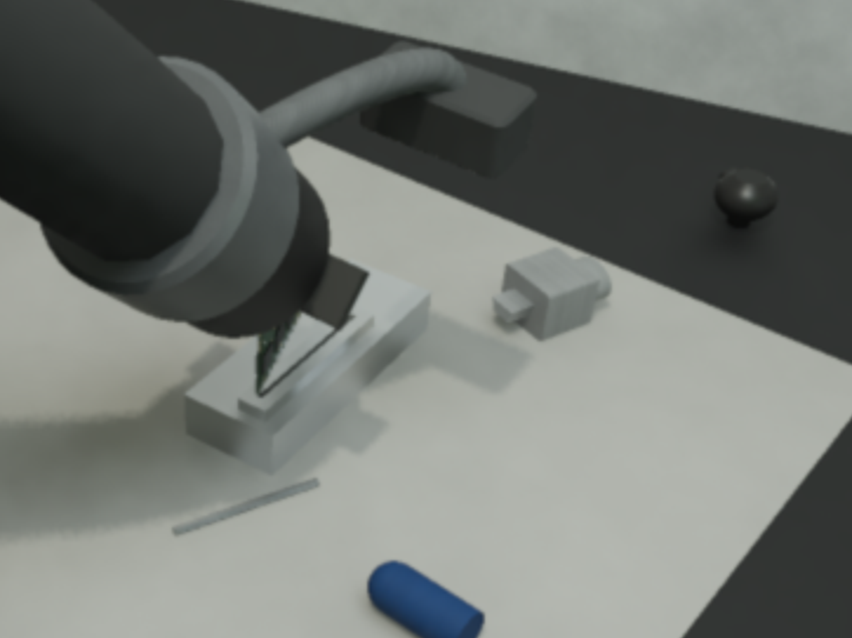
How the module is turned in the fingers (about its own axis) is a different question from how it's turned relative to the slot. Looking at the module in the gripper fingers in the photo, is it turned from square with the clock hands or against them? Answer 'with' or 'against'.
against
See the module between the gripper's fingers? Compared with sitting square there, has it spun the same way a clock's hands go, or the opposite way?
It has spun the opposite way to a clock's hands, by 15°.
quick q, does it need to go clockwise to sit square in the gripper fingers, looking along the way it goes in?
yes
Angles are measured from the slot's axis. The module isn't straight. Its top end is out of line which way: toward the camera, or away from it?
toward
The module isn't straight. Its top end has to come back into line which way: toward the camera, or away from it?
away
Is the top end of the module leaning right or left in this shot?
Right.
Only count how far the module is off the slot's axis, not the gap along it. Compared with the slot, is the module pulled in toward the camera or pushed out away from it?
Pulled in
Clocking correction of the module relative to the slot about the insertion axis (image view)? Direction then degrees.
CW 15 deg
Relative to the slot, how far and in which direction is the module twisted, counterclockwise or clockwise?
It's twisted 15° counterclockwise.
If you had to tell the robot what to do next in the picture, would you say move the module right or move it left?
I'd say move it right.
